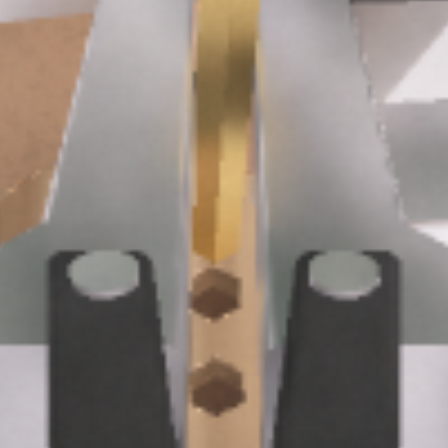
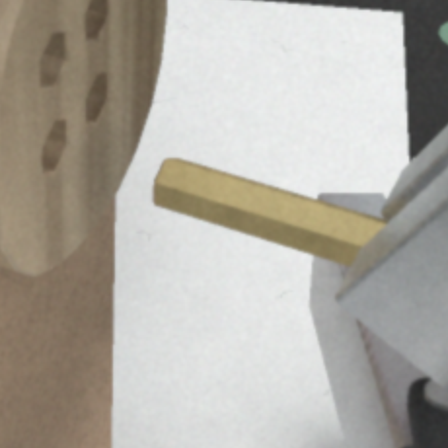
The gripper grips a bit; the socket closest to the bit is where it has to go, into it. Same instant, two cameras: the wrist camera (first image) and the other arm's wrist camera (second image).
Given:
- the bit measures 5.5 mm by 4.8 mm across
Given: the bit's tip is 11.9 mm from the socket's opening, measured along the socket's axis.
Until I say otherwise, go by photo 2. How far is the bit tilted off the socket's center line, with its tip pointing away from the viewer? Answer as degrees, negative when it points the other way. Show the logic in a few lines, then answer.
If it were straight, the bit would be seen about 72° from end-on
It's seen about 70° from end-on
Its tail end leans 72 - 70 = 2° toward the viewer, so its tip points away from the viewer
Answer: 2
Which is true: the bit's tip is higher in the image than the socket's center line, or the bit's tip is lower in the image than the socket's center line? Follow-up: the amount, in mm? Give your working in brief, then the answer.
Tip at (162, 180), socket at (56, 146)
Gap along the axis ≈ 11.9 mm
Pushed straight in, it lands at (55, 147)
Its miss has a component of 0.8 px toward the bottom of the picture
Scale that way ≈ 9.88 px/mm
Offset = 0.8 / 9.88 = 0.1 mm
Answer: Lower, 0.1 mm
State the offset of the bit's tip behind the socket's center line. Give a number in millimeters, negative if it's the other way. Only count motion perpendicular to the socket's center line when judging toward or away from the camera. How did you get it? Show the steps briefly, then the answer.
Photo 2: tip at (162, 180), socket at (56, 146)
Photo 1: tip at (214, 239), socket at (213, 292)
Let g be the gap along the axis, d the offset away from photo 2's camera, and s the offset downward in photo 2
s ≈ 0.1 mm
In photo 2 it looks 10.9 mm out along the axis: 0.92 g + 0.38 d = 10.9
In photo 1 it looks 0.1 mm across the axis (right is positive): -0.77 d + 0.64 s = 0.1
Solving: g = 11.9 mm, d = 0.0 mm
Answer: 0.0
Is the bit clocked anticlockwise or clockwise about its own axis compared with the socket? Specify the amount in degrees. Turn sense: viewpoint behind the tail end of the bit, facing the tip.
Clockwise, 2 degrees
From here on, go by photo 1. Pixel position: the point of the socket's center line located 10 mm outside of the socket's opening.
(212, 248)
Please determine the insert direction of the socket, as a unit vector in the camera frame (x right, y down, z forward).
[0.00, 0.59, 0.81]
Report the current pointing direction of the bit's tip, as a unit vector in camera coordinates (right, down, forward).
[-0.03, 0.57, 0.82]
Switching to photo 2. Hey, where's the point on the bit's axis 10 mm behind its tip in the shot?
(256, 209)
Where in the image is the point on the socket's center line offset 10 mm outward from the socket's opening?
(145, 174)
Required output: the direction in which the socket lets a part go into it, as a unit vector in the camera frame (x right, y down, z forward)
[-0.90, -0.28, 0.35]
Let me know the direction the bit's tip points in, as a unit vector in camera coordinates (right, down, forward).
[-0.88, -0.27, 0.38]
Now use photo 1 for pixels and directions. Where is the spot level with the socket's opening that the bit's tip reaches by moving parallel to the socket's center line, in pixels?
(214, 292)
